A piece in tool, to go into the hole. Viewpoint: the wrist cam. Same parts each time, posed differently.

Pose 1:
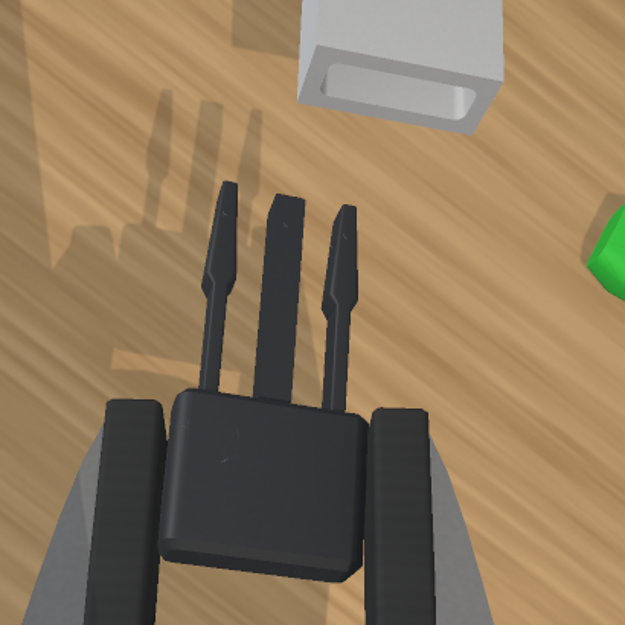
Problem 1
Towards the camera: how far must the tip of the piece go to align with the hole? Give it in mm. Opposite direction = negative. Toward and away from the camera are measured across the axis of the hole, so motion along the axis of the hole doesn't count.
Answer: -3.1
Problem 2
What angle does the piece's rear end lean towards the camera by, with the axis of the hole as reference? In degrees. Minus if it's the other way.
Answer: -1
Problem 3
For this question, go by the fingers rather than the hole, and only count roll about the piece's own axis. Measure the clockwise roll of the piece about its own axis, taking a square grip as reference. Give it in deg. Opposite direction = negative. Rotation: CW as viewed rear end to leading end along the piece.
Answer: 12
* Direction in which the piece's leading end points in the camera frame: [0.07, -0.95, 0.29]

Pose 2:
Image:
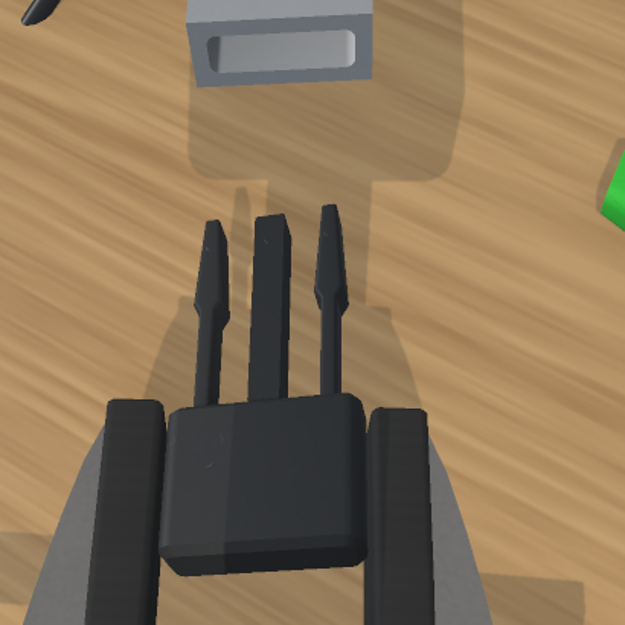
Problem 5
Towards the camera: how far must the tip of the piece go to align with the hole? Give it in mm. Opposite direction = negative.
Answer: 1.8
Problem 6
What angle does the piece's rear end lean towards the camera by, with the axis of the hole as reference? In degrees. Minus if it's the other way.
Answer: 0
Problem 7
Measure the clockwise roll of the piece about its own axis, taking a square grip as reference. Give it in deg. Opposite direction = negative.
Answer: -14
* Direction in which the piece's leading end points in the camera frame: [0.03, -0.91, 0.42]

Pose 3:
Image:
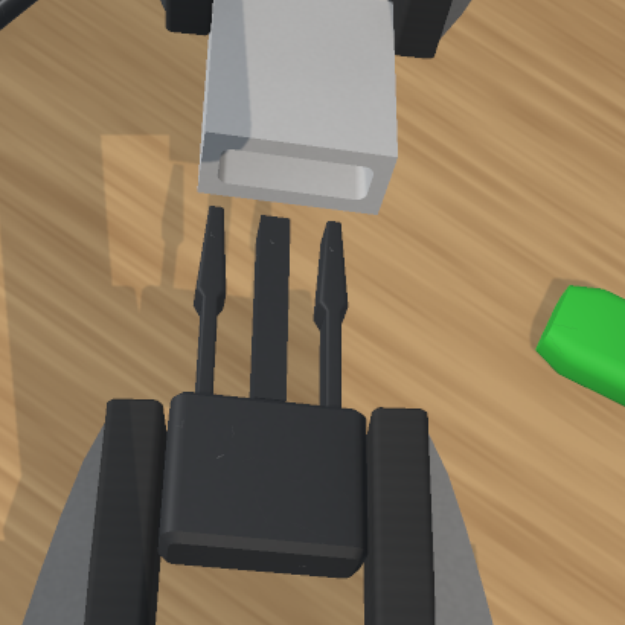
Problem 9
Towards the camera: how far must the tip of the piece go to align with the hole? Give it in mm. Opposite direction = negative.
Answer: -0.4
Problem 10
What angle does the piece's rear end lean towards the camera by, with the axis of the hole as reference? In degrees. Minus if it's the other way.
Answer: 0
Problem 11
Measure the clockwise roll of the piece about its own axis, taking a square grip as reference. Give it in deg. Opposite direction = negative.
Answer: 8
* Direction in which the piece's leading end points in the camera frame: [0.03, -0.90, 0.42]

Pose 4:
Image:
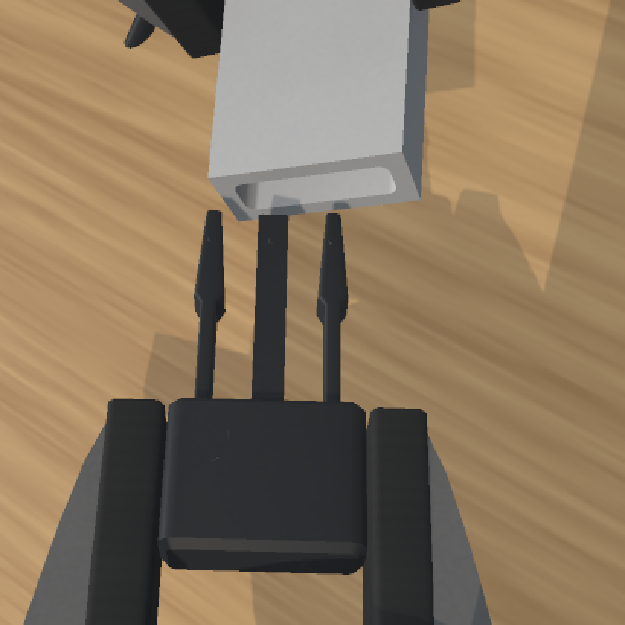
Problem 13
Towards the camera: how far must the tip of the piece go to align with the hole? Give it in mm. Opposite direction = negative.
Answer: 2.0
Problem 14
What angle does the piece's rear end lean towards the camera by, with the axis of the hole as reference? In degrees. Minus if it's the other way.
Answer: 12
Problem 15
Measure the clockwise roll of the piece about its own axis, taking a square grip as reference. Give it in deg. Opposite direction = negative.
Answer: -1
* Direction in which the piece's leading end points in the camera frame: [0.03, -0.91, 0.42]
